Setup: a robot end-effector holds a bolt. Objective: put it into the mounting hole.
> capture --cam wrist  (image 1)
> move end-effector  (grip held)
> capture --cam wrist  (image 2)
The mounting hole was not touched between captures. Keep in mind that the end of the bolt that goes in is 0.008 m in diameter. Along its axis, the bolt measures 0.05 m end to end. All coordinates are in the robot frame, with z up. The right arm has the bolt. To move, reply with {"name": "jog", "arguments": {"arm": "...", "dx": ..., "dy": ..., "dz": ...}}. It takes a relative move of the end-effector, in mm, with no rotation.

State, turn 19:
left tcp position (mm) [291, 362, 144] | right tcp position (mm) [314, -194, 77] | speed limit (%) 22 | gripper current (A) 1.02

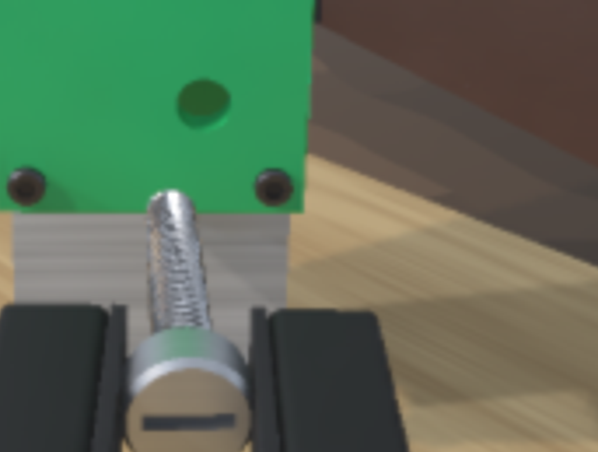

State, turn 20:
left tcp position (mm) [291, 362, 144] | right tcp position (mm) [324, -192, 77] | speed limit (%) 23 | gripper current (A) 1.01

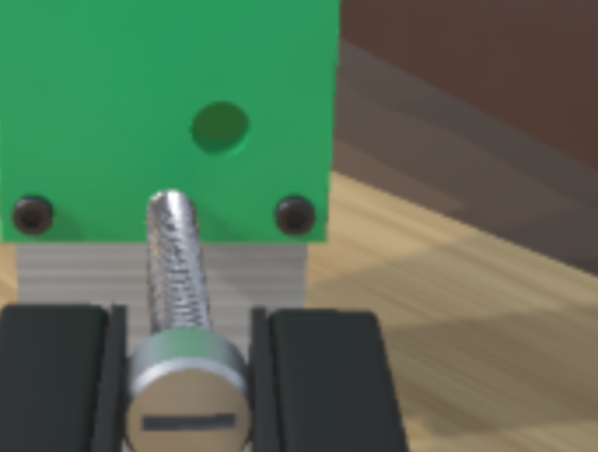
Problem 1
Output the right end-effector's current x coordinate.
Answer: 324 mm
